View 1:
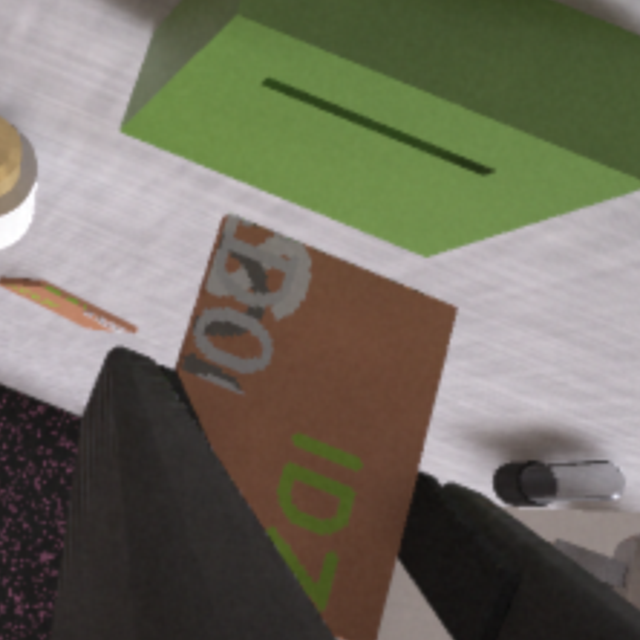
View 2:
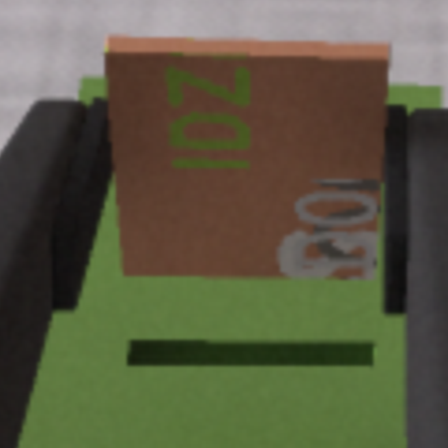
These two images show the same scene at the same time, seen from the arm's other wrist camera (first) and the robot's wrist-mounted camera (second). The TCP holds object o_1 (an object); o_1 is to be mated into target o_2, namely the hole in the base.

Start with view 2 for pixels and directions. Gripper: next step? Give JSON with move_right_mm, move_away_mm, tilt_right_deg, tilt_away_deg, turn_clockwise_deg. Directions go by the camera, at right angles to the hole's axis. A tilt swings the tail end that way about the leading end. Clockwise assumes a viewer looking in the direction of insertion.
{"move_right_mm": 0.0, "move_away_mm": -0.1, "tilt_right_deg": 0, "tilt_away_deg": 0, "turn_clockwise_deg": 0}
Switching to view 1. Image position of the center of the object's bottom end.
[339, 260]
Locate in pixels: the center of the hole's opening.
[377, 127]
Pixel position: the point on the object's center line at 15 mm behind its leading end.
[297, 412]
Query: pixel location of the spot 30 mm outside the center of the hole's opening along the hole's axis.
[295, 419]
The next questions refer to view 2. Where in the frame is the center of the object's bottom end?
[250, 269]
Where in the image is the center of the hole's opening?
[252, 353]
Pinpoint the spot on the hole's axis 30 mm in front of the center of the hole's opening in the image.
[249, 168]
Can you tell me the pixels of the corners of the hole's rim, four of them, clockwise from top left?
[129, 339], [374, 342], [374, 366], [126, 365]
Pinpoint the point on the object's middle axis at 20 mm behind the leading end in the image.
[249, 137]
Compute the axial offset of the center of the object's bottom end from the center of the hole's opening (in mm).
14.3 mm
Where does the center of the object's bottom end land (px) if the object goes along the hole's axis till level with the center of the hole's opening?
[252, 352]
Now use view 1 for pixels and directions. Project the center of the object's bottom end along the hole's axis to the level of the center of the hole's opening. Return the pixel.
[376, 127]
